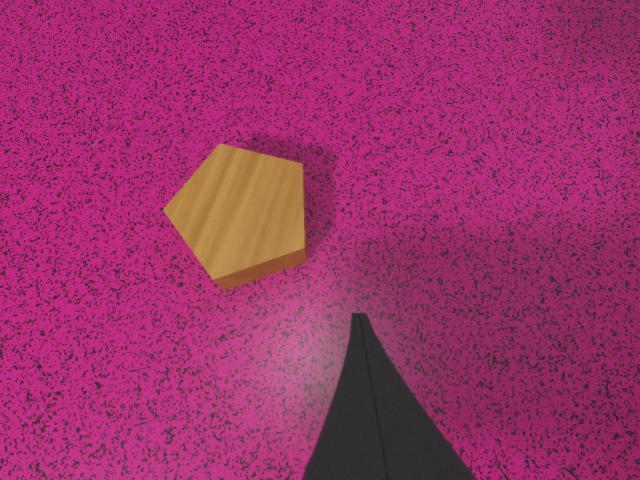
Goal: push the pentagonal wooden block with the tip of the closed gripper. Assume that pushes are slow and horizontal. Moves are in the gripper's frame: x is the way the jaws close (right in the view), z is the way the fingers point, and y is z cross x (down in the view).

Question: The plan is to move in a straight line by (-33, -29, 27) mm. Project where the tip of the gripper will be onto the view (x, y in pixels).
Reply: (271, 230)

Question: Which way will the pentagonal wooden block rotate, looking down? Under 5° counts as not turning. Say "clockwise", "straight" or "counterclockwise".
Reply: counterclockwise

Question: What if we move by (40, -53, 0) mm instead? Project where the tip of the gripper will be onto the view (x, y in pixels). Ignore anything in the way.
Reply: (483, 186)

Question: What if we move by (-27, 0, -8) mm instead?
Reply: (283, 342)

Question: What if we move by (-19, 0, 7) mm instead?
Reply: (307, 317)
